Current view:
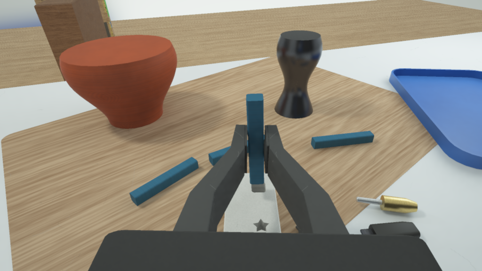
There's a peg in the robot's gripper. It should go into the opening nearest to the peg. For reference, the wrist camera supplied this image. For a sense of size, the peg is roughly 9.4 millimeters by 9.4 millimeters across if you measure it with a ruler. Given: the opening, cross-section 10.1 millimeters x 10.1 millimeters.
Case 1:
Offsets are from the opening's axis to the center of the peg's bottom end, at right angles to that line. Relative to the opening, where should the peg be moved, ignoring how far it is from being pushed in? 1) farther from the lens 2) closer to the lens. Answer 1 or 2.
1

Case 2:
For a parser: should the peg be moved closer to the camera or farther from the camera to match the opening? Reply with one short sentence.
It should be moved farther from the camera.

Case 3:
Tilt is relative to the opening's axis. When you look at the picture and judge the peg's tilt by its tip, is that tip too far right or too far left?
The tip is too far right.

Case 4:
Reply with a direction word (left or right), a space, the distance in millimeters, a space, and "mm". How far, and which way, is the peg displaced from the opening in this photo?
left 1.2 mm

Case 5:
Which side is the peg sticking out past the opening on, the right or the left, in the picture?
left

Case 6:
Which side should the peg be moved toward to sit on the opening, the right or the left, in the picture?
right
